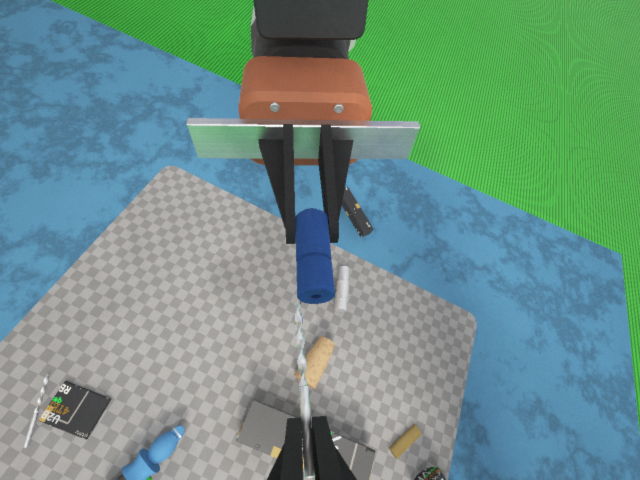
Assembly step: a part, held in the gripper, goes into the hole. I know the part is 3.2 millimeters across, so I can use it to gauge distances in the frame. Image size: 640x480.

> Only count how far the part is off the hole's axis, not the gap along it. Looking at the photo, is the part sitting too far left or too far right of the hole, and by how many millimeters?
Too far left, 7.3 mm
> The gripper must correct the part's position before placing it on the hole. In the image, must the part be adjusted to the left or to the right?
To the right
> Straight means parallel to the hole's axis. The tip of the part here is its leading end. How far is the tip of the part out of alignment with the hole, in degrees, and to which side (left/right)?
2 degrees, left
